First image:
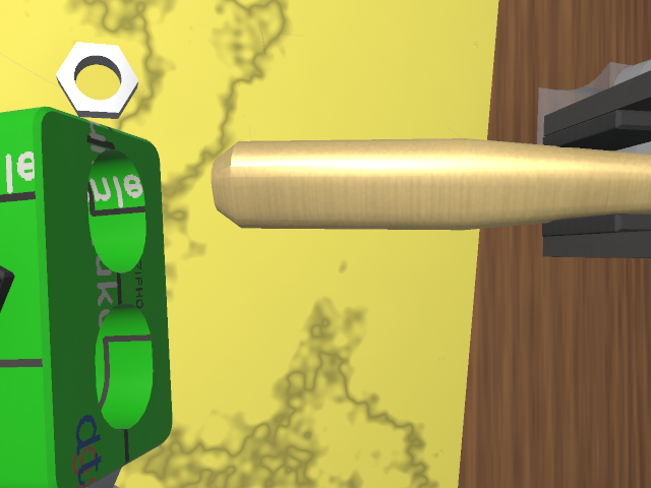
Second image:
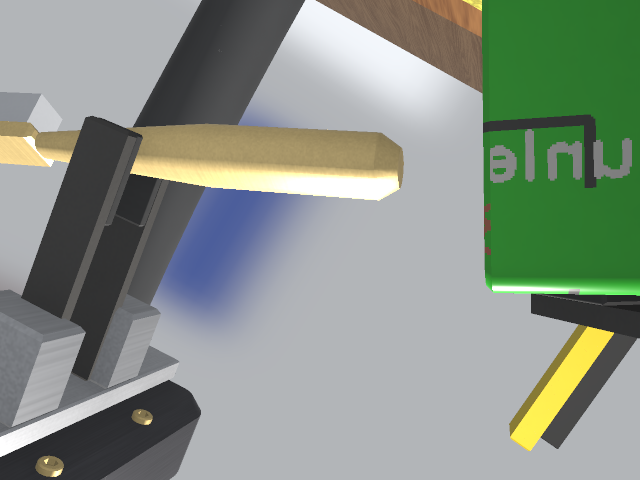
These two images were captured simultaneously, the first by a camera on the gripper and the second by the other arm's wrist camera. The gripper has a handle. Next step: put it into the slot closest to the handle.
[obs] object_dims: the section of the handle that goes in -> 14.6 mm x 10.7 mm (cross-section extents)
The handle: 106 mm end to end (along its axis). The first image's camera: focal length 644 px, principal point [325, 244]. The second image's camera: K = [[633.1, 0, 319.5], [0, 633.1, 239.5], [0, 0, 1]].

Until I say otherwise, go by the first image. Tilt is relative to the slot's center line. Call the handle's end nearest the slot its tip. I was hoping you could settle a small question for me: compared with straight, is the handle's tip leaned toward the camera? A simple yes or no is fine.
Yes
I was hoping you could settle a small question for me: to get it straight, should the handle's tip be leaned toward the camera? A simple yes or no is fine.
No
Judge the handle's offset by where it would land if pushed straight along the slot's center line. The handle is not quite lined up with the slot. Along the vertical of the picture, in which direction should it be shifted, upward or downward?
Downward
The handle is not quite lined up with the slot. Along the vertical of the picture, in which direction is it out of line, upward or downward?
Upward
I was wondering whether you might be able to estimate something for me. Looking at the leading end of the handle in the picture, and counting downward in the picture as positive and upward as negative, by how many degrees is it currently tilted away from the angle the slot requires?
-5°
